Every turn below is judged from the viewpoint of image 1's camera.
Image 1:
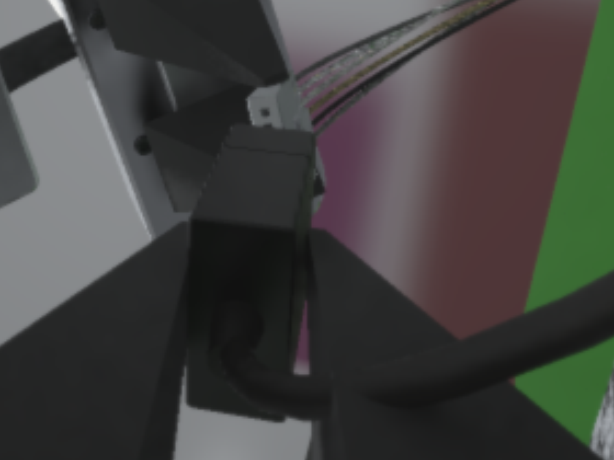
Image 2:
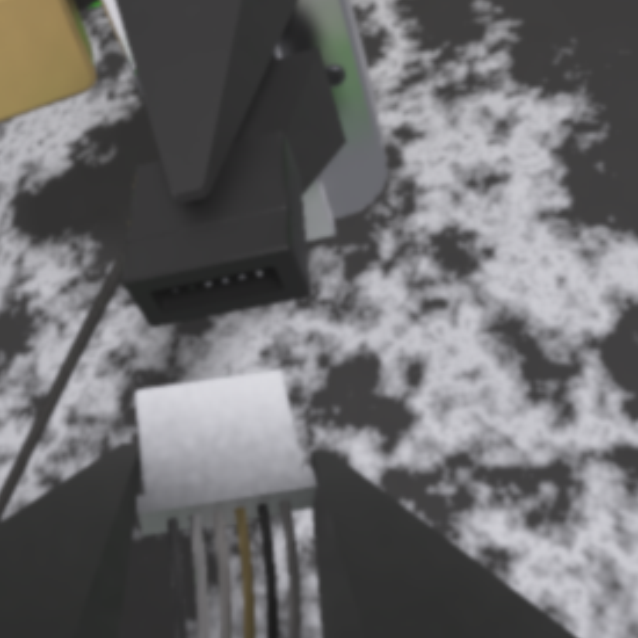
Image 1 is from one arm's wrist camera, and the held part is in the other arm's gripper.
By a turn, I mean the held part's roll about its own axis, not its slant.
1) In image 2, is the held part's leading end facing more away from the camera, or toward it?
away
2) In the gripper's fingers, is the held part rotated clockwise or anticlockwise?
clockwise
